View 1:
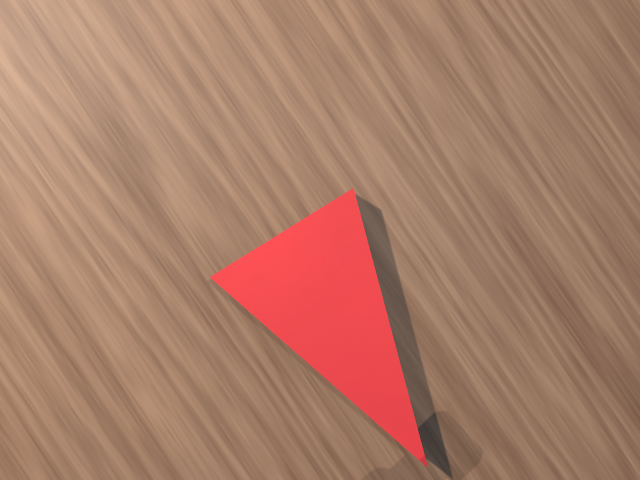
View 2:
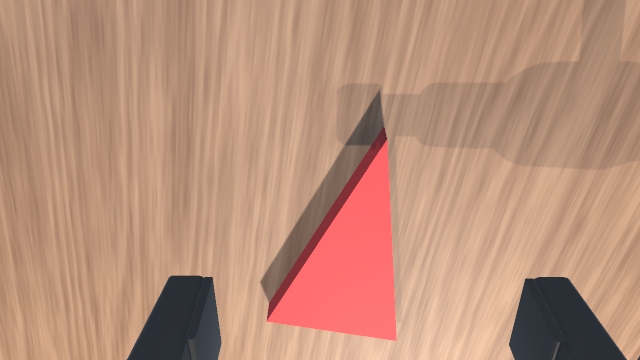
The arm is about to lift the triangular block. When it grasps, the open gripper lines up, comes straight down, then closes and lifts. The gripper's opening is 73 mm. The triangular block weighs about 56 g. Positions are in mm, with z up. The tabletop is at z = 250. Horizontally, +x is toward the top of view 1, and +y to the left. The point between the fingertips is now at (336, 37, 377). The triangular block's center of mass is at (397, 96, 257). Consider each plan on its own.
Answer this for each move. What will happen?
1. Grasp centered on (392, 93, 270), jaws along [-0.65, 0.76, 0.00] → The fingers miss it, and close on air.
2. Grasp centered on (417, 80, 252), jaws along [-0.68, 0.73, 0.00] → A finger hits the triangular block on the way in.
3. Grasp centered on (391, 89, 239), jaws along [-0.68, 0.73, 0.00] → A finger hits the table on the way in.
